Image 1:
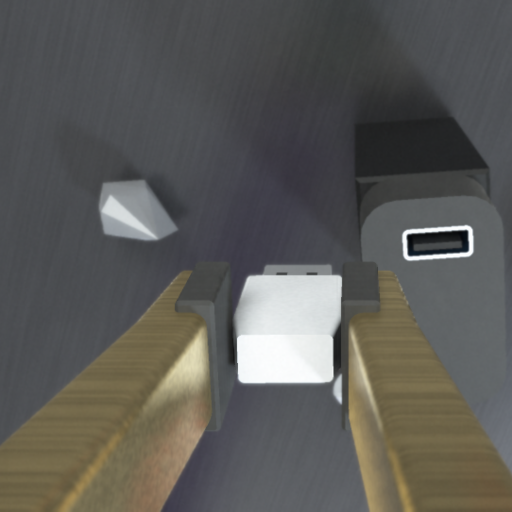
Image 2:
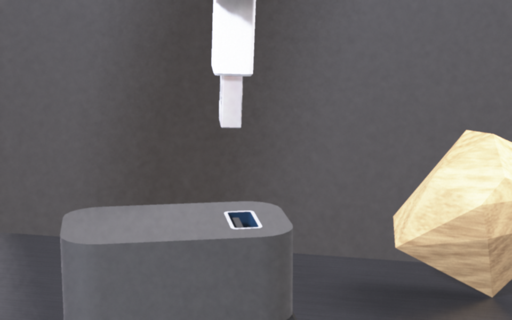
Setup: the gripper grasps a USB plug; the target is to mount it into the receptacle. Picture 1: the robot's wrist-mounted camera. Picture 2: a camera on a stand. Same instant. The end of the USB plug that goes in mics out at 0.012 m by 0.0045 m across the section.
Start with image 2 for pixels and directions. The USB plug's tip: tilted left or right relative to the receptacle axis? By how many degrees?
2° left
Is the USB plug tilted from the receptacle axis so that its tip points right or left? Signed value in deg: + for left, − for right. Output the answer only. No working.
2
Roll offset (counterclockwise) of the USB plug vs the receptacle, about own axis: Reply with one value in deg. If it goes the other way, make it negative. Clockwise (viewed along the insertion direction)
-4
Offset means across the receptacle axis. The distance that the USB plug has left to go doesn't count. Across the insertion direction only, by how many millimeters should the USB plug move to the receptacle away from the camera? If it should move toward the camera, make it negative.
-26.7 mm
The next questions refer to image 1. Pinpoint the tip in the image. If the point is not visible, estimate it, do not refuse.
[298, 276]
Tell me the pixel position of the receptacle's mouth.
[437, 243]
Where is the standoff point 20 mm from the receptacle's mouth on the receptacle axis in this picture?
[449, 278]
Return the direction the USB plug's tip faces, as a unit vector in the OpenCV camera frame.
[-0.02, -0.26, 0.97]
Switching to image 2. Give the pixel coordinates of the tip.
[229, 123]
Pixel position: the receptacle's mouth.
[242, 219]
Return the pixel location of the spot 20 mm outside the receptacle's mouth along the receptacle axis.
[242, 123]
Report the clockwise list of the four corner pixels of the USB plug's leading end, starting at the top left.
[218, 118], [238, 119], [241, 128], [221, 128]
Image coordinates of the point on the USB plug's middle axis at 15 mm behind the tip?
[231, 58]
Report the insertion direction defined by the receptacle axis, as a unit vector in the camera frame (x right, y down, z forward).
[0.00, 0.98, 0.20]
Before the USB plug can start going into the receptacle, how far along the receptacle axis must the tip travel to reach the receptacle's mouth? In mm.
15.6 mm
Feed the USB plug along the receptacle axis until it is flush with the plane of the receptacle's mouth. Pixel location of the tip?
[230, 189]
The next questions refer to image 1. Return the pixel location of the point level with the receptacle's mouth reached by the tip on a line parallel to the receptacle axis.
[303, 248]
